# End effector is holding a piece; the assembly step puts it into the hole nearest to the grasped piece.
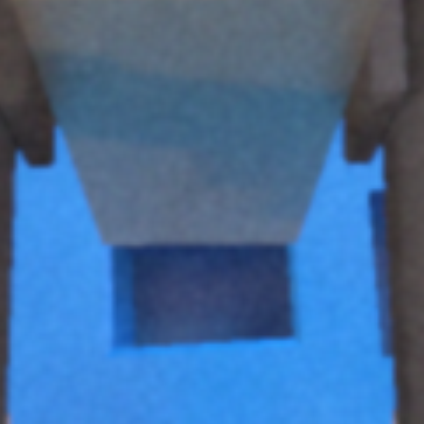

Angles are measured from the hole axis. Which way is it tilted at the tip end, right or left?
left
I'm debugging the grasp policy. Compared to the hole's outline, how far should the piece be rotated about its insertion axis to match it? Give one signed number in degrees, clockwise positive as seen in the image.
-2.3°
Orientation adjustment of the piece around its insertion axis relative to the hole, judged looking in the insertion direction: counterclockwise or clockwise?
counterclockwise
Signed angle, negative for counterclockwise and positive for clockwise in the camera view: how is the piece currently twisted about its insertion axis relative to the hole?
2.3°
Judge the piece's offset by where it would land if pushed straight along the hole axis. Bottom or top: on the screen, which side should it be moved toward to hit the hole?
bottom
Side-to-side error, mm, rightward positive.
4 mm
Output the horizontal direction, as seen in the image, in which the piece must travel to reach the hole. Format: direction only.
left
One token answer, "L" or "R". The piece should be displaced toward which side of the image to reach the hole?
L
